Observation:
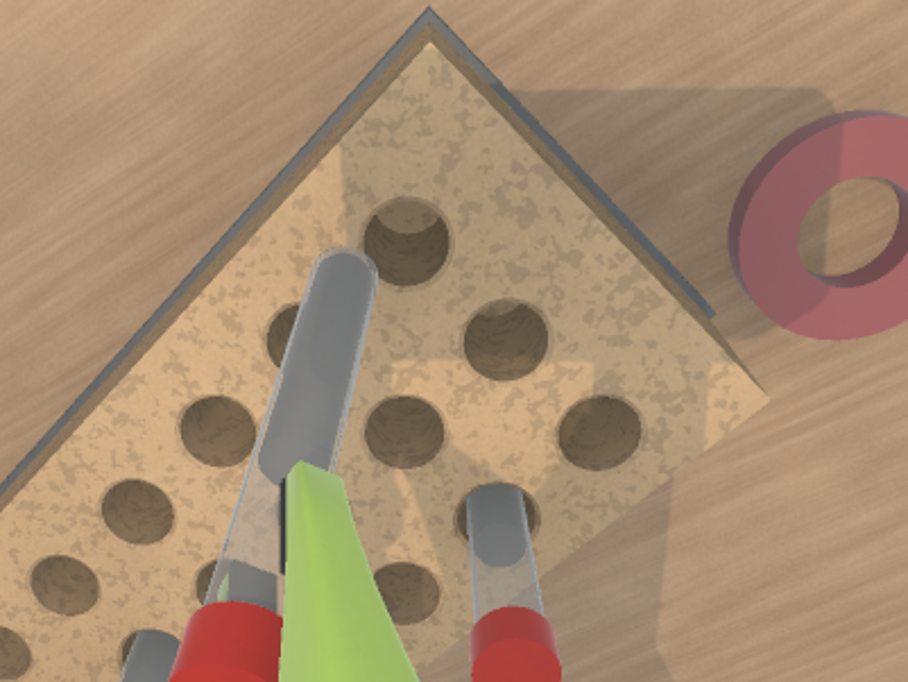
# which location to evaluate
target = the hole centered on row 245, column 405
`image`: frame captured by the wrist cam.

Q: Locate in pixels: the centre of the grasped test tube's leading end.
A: (345, 273)

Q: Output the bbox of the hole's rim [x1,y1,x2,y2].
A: [363, 201, 449, 287]

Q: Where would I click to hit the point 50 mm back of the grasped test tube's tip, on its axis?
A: (287, 482)

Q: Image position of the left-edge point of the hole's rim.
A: (362, 244)

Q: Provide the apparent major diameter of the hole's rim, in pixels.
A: 88 px

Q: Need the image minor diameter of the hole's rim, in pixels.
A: 85 px

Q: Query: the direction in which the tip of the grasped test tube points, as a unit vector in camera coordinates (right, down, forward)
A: [0.19, -0.67, 0.72]

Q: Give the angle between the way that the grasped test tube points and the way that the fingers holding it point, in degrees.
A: 12 degrees

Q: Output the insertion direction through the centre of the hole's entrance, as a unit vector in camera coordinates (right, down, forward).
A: [0.12, -0.46, 0.88]

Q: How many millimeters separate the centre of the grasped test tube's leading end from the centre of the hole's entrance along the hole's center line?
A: Unclear when looking along the axis: about 0 to 12 mm. A side view would settle it.

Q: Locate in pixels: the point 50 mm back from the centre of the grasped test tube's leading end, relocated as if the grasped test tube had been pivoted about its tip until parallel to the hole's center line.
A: (317, 390)

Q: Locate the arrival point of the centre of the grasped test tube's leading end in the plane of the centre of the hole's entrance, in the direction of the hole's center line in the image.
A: (349, 258)

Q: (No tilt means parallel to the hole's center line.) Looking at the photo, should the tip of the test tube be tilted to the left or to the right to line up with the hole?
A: To the left.

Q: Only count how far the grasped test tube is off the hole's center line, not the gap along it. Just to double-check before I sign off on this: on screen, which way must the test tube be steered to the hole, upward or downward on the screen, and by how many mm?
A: Upward, 2.5 mm

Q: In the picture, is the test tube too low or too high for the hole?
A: It's too low in the picture.

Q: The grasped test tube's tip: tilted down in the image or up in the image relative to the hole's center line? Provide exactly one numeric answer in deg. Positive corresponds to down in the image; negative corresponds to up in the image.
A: -15

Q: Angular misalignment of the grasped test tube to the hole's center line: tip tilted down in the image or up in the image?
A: Up

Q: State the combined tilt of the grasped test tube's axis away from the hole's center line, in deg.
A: 16 degrees
